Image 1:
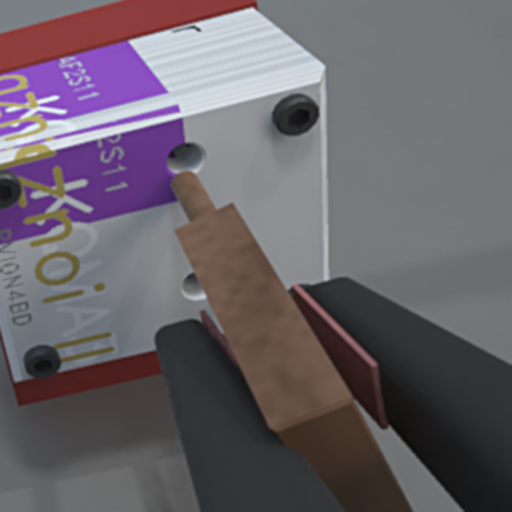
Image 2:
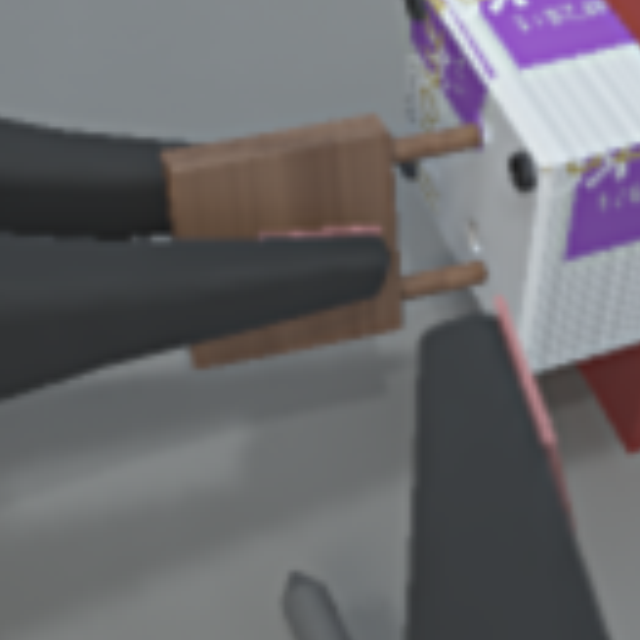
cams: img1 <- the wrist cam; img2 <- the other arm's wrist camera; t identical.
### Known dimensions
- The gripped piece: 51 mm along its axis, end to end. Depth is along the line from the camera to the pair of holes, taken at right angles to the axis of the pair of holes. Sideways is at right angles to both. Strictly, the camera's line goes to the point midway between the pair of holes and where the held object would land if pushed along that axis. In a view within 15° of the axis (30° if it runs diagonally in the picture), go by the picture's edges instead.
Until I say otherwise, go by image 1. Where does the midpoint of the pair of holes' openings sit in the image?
(192, 225)
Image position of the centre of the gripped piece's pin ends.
(215, 235)
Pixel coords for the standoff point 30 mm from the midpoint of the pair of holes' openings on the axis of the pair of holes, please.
(278, 357)
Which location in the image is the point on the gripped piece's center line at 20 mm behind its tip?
(262, 320)
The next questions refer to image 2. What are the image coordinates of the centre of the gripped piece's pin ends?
(482, 204)
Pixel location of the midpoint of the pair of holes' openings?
(478, 179)
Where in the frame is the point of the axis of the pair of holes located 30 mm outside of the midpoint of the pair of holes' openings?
(305, 221)
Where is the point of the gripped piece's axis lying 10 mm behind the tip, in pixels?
(424, 216)
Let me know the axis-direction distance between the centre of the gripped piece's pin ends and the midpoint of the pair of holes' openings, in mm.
0.5
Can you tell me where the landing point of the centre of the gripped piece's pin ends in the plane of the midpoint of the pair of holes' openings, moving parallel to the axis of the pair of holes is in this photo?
(484, 204)
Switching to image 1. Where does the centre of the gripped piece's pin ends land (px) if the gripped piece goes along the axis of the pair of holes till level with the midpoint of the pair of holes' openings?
(214, 234)
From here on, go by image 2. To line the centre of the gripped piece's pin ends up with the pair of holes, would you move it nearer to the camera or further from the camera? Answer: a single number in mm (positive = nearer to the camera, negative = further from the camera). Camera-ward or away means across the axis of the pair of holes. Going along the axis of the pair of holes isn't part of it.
-0.2
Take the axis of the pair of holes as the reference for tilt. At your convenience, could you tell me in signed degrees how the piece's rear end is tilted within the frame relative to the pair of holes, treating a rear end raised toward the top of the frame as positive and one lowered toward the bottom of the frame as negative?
+2°
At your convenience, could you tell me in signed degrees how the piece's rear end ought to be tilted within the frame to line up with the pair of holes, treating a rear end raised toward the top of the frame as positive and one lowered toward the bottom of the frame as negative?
-2°
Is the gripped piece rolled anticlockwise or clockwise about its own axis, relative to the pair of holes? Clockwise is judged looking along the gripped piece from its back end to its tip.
anticlockwise
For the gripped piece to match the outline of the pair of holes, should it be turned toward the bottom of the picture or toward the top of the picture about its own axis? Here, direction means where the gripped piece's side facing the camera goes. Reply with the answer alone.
down
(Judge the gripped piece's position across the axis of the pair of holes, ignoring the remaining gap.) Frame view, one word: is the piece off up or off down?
down
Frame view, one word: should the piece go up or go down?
up
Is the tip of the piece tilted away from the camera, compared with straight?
No
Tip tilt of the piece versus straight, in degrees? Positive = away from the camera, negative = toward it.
-3°
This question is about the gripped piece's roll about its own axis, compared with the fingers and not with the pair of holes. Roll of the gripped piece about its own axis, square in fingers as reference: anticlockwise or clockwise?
anticlockwise
